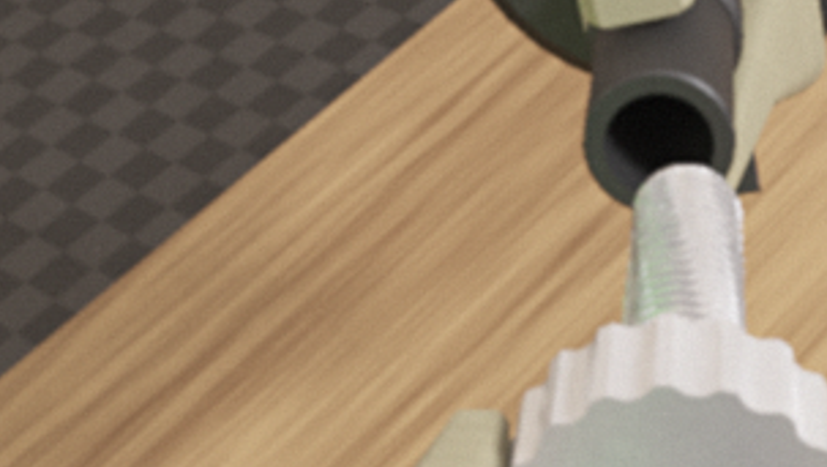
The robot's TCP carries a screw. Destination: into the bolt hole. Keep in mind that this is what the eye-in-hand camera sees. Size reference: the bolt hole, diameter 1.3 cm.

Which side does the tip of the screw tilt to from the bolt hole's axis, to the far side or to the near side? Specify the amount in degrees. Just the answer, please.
0°

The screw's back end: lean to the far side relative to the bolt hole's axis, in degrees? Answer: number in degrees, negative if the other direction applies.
0

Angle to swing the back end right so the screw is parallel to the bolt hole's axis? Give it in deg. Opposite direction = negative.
0

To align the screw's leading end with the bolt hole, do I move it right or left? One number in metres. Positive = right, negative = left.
-0.0034

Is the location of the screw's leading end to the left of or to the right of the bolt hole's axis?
right

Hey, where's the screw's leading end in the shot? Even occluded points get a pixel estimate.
[686, 214]

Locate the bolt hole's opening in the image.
[659, 146]

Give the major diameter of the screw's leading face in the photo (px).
107 px

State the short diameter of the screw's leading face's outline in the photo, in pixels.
96 px

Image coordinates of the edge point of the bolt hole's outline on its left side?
[603, 143]

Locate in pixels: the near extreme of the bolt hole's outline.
[660, 92]

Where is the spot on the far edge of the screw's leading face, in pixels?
[684, 261]

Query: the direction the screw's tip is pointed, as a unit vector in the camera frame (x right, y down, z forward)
[0.02, -0.62, 0.78]

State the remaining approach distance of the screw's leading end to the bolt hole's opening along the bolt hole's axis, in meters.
0.0170 m

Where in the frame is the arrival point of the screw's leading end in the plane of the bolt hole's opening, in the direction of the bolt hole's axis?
[688, 147]
